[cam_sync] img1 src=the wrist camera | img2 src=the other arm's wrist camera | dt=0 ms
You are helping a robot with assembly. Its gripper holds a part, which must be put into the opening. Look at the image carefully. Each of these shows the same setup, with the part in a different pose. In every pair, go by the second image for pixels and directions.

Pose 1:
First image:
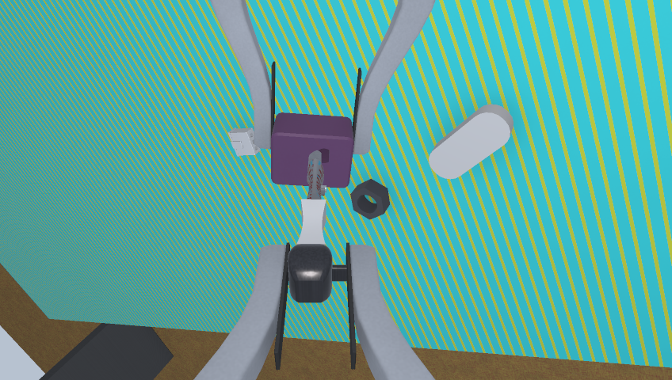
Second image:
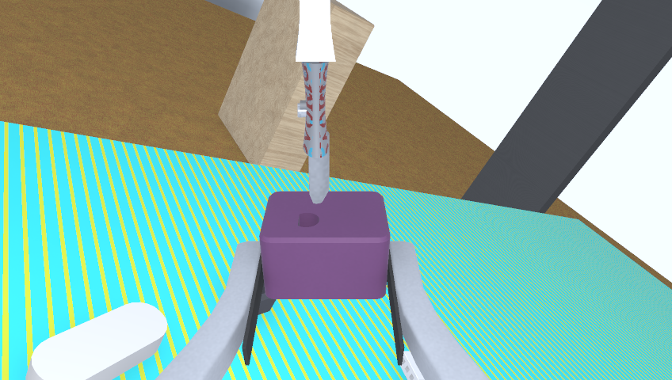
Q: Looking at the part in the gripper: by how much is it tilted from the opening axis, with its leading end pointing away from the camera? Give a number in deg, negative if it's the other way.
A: -2.9

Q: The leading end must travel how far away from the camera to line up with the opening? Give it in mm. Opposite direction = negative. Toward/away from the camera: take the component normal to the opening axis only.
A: +6.4
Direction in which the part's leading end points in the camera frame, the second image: [-0.01, 0.89, 0.46]

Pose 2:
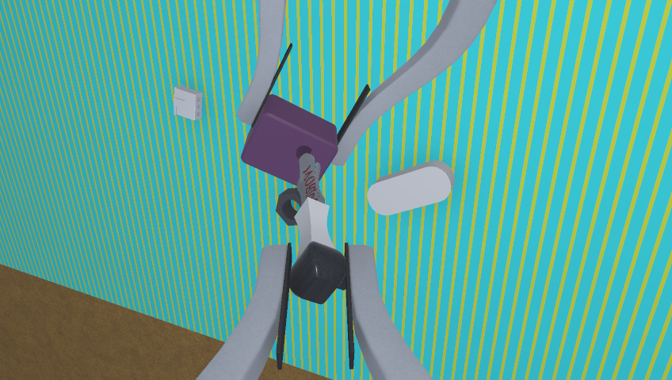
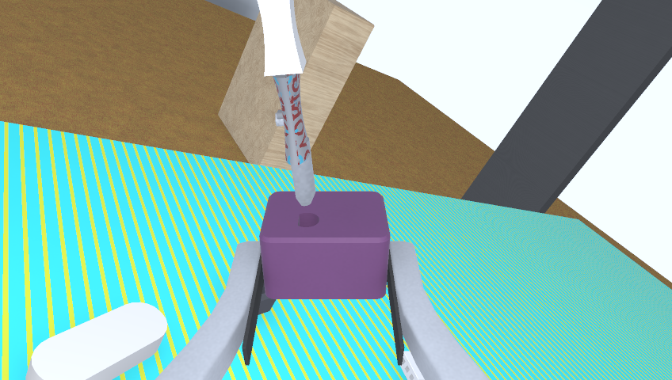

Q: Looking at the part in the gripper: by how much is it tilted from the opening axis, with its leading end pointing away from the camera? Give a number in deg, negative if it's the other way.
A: -0.5

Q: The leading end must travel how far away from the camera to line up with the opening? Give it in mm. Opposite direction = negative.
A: +2.7
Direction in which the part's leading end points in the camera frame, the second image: [0.09, 0.86, 0.50]

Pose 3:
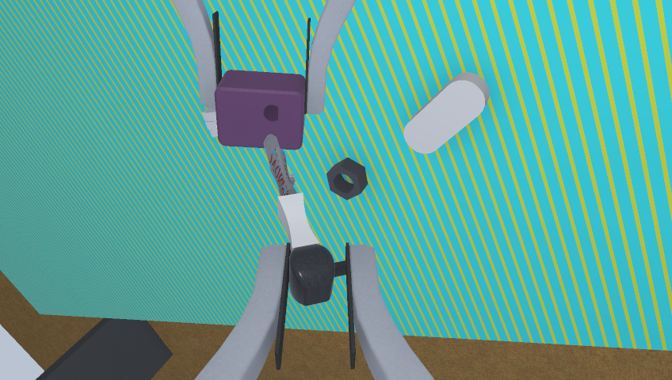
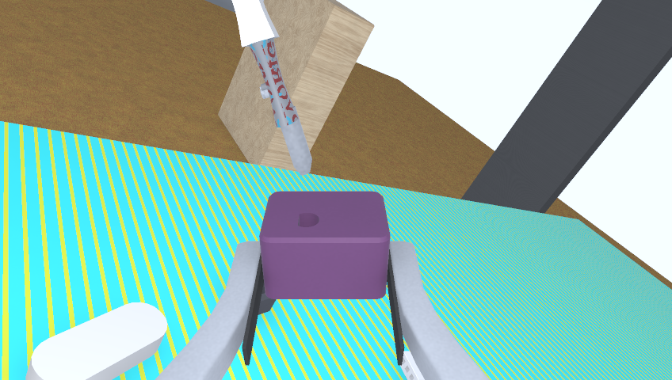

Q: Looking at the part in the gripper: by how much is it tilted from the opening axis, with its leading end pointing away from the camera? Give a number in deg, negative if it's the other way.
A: -12.8

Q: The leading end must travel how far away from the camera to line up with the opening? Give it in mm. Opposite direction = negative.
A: -4.2
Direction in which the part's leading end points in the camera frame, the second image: [0.28, 0.91, 0.31]

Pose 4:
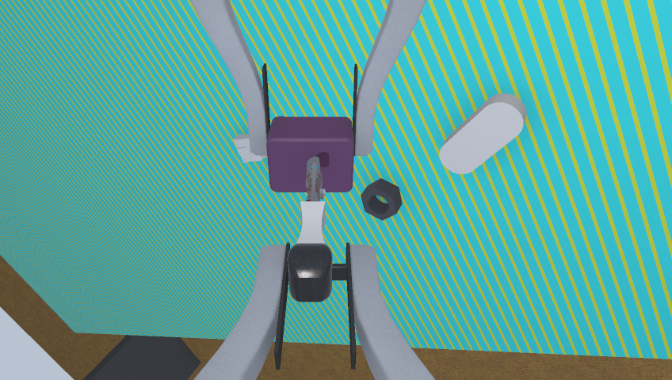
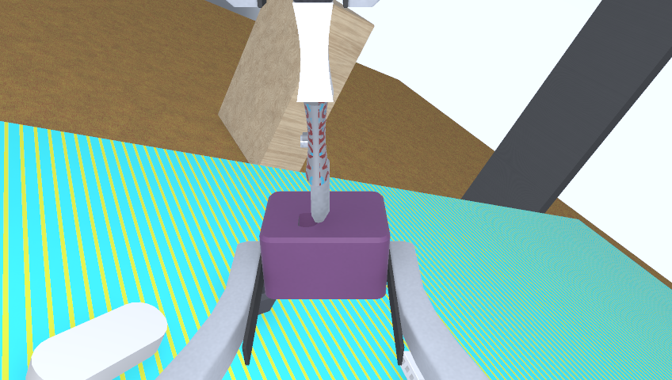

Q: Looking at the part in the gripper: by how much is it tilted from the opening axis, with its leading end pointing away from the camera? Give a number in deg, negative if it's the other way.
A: 0.0

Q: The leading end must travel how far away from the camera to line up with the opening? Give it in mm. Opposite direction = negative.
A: +0.3
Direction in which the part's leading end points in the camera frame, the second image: [0.00, 0.86, 0.50]

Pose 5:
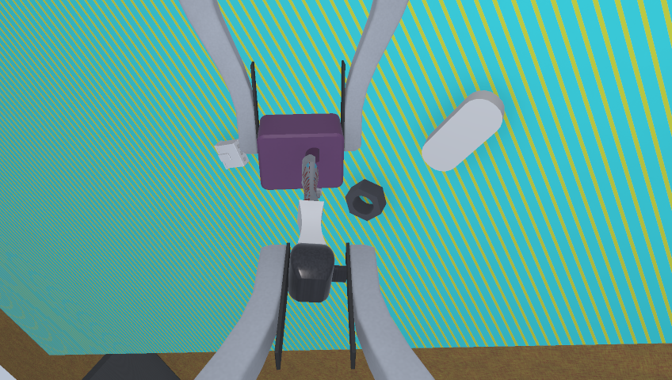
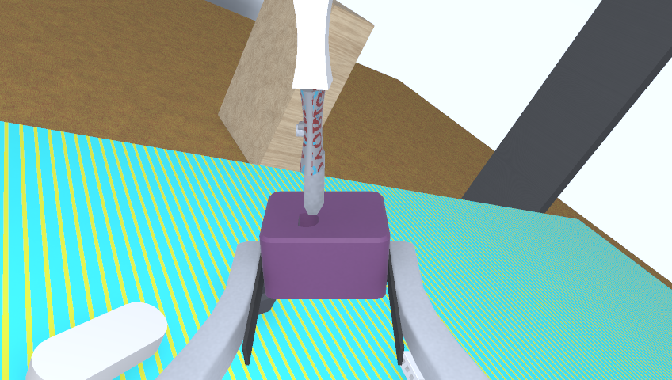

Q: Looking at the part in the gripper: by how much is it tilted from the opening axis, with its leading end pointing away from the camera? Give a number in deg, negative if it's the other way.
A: -2.2

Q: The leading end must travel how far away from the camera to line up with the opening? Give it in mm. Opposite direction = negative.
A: +0.4
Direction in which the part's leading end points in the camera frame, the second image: [-0.03, 0.88, 0.47]
